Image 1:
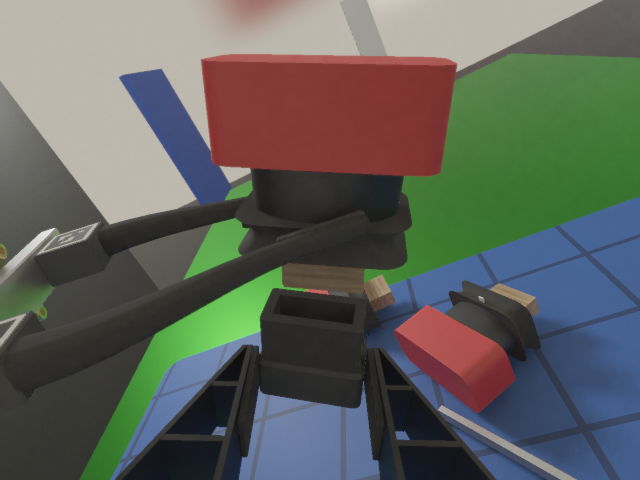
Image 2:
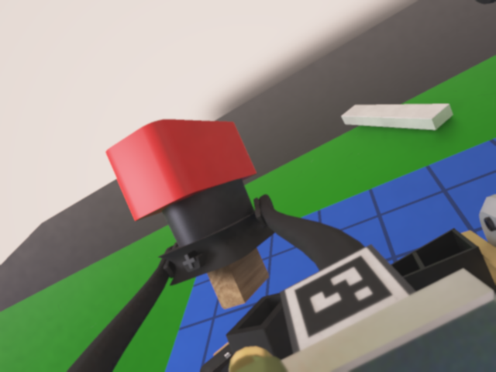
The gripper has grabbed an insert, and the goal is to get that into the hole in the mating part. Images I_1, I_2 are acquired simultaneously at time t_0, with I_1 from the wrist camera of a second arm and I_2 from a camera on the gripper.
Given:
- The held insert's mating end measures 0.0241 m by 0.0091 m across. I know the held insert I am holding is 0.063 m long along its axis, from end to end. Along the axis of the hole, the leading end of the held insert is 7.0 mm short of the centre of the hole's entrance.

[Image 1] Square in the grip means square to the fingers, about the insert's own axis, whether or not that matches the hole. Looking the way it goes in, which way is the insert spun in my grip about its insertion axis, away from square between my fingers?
Clockwise

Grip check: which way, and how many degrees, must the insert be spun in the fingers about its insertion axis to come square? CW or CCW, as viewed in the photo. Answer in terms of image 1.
CCW 19°

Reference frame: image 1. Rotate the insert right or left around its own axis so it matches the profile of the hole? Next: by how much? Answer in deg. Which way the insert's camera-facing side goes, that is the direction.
left, 3 deg

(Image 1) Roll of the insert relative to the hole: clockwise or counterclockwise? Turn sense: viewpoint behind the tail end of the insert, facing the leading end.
counterclockwise

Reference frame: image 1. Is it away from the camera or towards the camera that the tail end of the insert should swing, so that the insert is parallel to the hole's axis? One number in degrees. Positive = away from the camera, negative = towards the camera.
-3

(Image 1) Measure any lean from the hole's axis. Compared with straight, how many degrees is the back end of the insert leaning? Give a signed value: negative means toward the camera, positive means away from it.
+3°

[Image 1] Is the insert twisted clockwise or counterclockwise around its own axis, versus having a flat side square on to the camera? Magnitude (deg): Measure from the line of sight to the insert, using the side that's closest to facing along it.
clockwise, 6 deg

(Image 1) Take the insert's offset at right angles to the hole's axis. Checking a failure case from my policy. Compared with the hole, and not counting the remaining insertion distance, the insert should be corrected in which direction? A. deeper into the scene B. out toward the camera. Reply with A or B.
B

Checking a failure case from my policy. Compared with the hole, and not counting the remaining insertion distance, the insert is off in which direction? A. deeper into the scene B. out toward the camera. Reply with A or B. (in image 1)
A
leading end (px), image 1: (324, 282)
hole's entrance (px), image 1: (314, 308)
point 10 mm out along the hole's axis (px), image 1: (315, 282)
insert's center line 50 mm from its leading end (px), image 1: (327, 114)
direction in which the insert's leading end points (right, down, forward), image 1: [-0.01, 0.89, 0.46]
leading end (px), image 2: (248, 292)
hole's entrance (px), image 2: (263, 310)
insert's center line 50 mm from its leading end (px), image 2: (192, 167)
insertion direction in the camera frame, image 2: [0.36, 0.93, -0.03]
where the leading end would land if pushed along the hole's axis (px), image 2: (255, 310)
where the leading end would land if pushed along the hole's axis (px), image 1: (323, 300)
